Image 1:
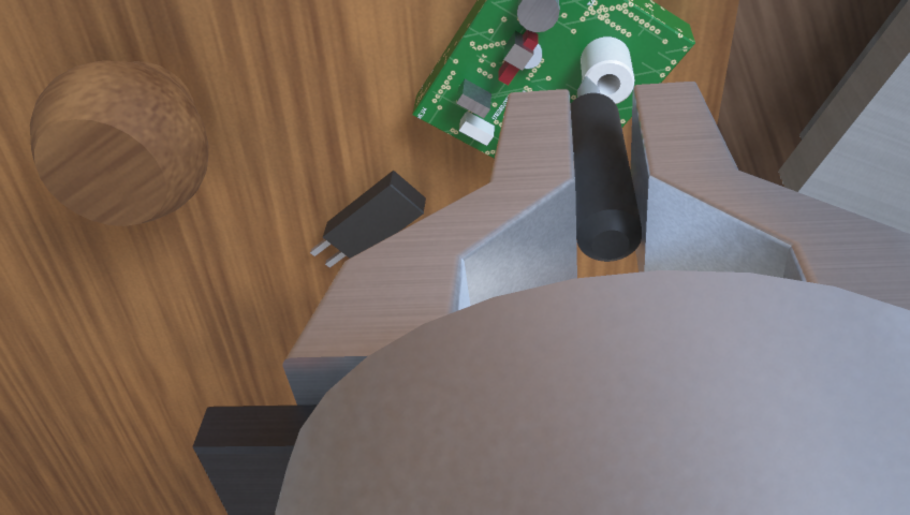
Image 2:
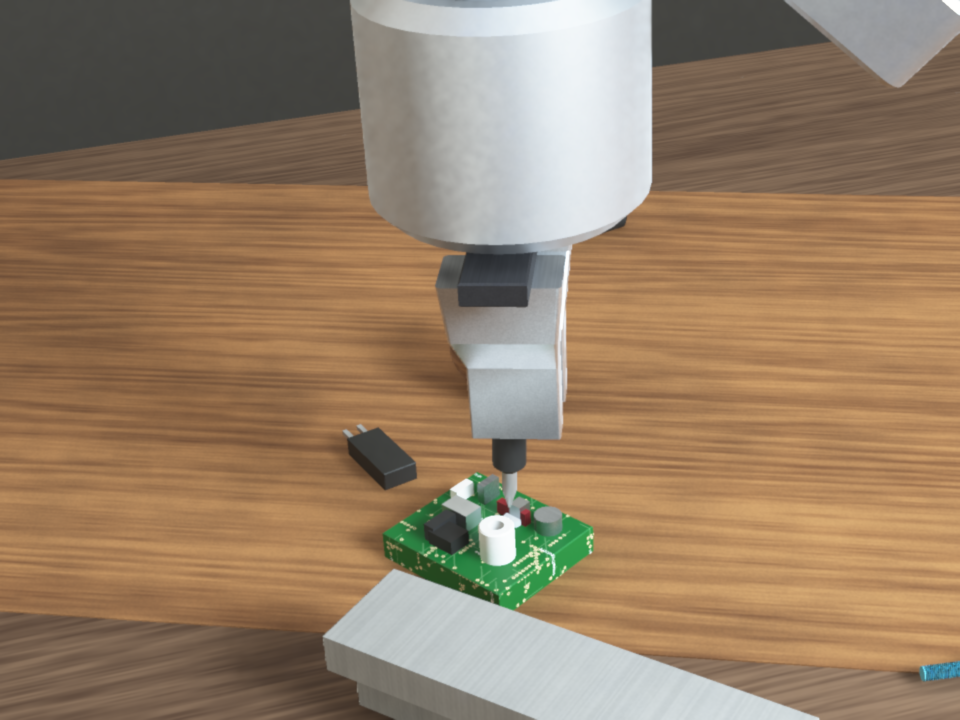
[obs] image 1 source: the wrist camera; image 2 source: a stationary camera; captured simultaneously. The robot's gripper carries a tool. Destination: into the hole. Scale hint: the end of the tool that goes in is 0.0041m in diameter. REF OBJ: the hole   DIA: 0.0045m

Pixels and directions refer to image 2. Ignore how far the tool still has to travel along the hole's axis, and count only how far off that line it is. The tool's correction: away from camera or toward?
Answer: Toward the camera.

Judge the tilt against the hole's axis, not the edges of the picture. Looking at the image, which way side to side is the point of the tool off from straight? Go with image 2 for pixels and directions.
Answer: Left

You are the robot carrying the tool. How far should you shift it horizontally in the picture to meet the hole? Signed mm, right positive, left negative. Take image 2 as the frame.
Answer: -4 mm

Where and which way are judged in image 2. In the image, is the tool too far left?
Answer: No
